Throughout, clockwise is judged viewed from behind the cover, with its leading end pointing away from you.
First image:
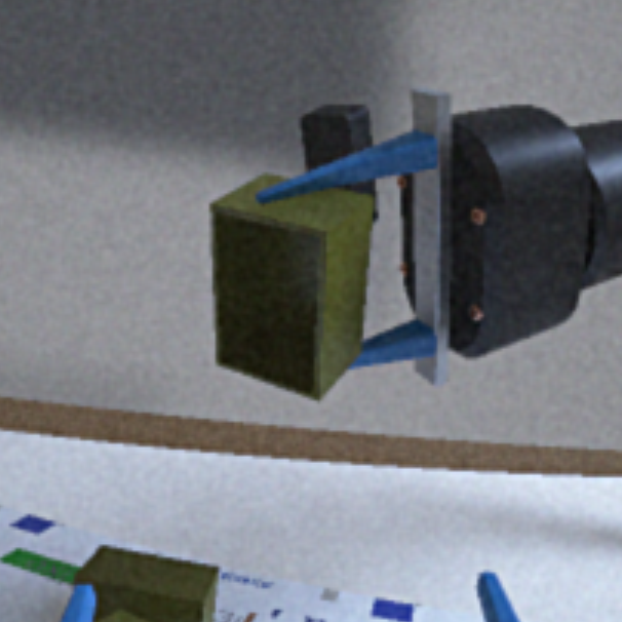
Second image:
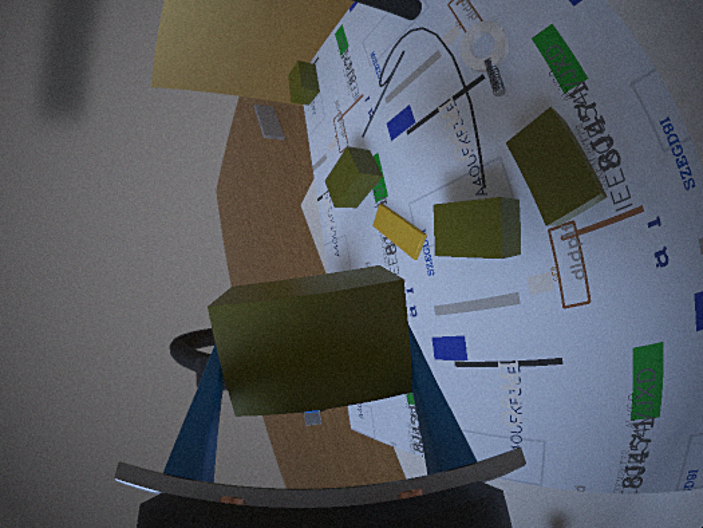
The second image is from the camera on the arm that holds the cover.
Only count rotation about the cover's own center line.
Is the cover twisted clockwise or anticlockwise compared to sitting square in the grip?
Anticlockwise
